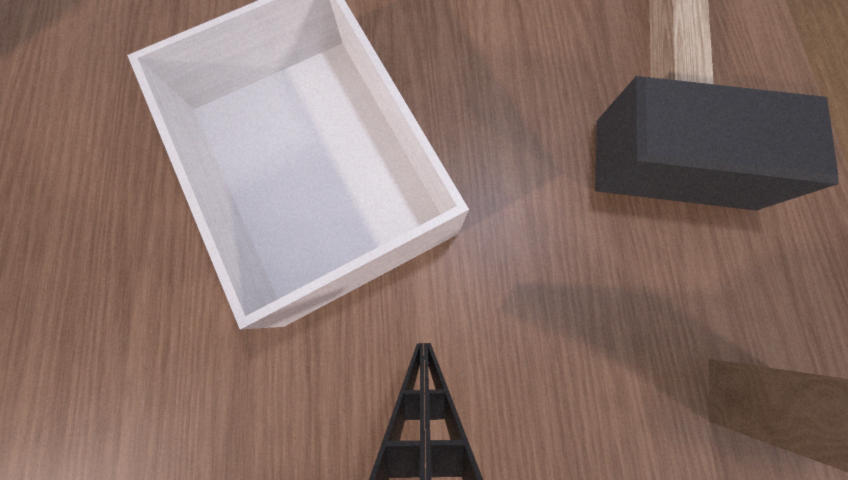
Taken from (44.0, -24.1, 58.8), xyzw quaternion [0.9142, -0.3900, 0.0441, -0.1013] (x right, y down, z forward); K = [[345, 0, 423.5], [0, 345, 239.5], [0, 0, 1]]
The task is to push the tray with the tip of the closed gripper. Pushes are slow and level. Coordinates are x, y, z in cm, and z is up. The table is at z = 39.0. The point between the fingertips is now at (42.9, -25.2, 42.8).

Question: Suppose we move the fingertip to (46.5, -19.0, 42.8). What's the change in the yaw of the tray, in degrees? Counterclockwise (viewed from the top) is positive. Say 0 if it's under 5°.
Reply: 8

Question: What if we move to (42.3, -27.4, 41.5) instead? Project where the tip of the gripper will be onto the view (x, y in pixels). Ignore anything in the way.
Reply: (448, 394)
